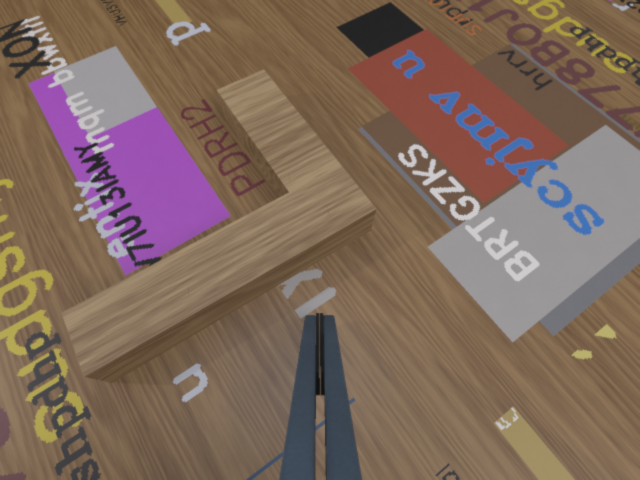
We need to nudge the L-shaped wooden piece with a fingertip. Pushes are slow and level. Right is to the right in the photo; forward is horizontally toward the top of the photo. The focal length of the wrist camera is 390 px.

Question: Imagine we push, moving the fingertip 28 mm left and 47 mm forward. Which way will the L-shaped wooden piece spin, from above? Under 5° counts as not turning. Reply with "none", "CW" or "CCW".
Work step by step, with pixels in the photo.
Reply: The push goes from [319, 323] to [258, 220].
In the photo, it goes mostly up.
The center of mass is at [251, 215].
The push's line passes through the center of mass.
Pushing up, through the center of mass, slides it with almost no turn.
Answer: none

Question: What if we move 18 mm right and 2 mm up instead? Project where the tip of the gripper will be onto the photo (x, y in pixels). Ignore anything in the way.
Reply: [364, 322]

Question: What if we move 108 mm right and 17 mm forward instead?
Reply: [579, 283]

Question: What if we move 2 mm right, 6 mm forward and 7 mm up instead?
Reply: [326, 303]
